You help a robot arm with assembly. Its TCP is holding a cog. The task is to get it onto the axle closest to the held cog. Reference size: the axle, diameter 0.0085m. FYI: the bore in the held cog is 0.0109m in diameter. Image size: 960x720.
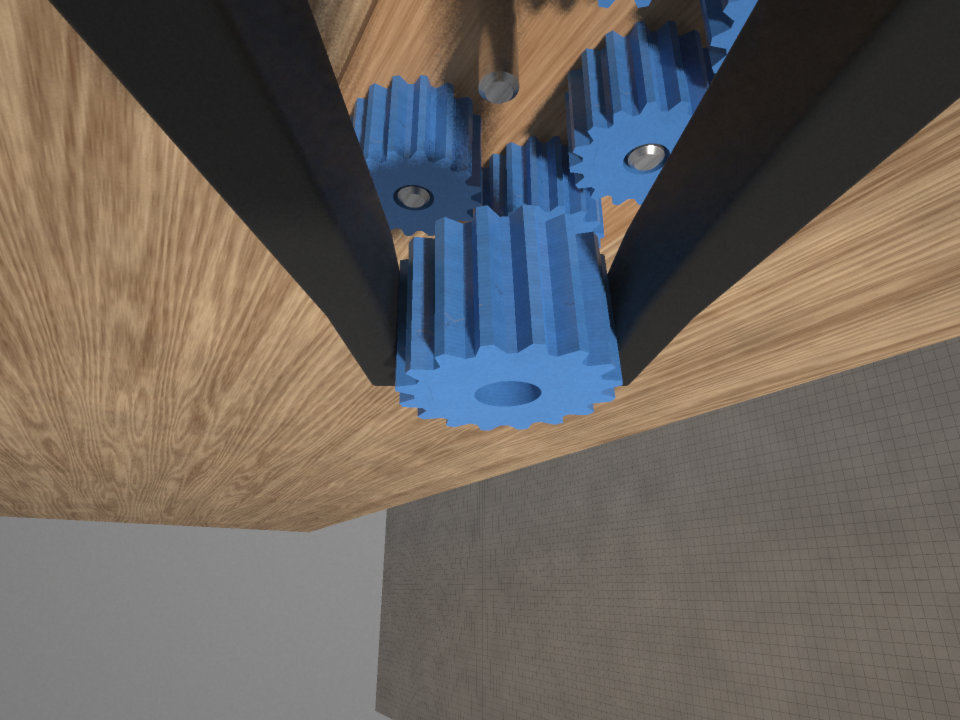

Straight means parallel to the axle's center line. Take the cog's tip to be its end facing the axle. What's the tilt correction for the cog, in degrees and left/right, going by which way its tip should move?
1.8° right
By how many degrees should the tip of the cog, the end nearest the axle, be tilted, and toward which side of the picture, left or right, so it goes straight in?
1.8° to the right
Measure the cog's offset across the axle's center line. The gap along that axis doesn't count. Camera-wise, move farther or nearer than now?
Farther
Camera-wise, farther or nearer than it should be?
Nearer
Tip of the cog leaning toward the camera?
No
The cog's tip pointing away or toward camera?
away
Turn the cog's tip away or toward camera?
toward
